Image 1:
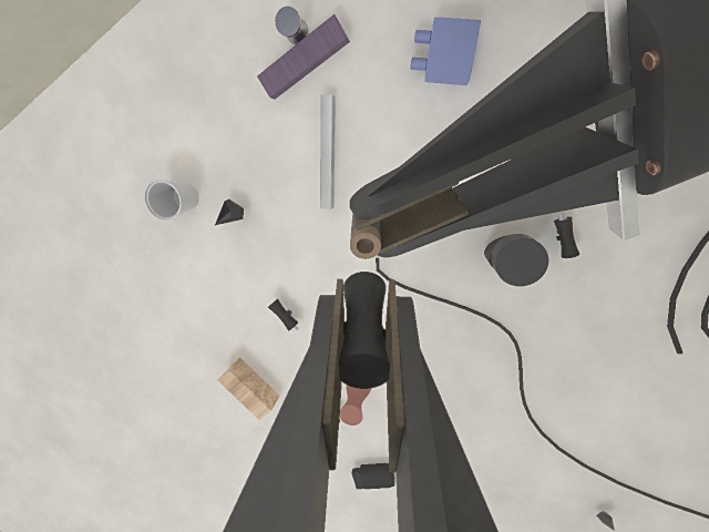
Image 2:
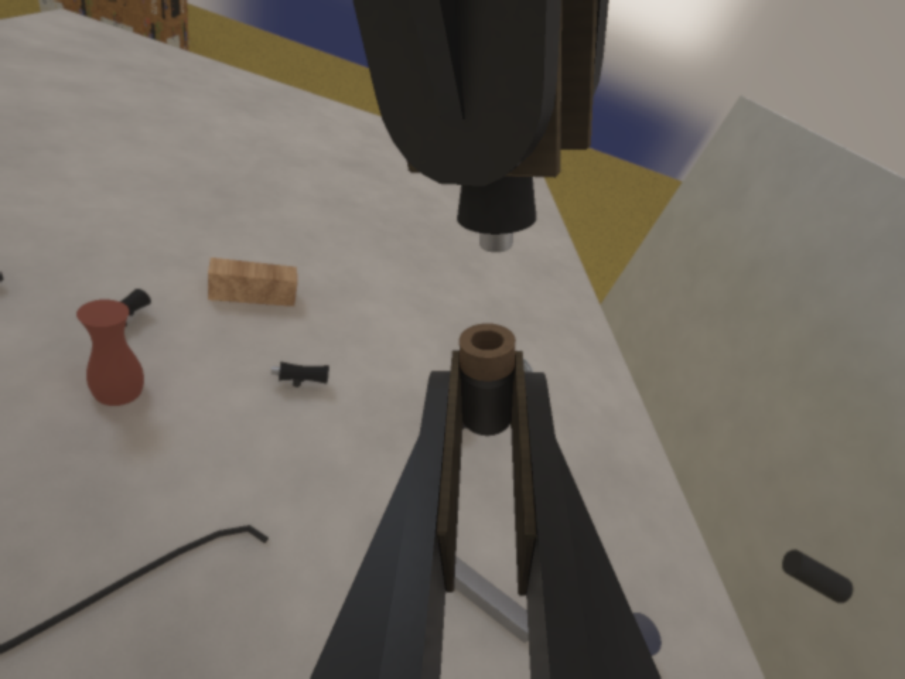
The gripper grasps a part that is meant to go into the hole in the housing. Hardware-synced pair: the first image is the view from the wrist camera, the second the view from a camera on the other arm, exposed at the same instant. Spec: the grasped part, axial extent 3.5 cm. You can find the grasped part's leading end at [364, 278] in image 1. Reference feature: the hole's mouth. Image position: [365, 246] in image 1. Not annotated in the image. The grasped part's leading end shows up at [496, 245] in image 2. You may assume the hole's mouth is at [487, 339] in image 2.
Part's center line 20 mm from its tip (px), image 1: [364, 324]
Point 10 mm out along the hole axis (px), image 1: [364, 262]
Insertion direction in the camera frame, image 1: [0.04, -0.59, 0.81]
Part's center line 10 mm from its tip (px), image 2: [496, 186]
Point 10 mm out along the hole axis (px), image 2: [487, 296]
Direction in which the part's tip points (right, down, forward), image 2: [0.04, 0.79, 0.61]
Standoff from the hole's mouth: 2.06 cm
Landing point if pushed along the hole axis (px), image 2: [494, 342]
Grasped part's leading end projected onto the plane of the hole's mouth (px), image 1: [365, 242]

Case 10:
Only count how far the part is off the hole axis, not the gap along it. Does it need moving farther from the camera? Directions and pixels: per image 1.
Yes.

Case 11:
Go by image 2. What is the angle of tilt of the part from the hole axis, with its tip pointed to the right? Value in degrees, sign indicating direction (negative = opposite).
0.2

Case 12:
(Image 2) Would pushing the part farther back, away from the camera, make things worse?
No

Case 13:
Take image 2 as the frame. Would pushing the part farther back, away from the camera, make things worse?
No
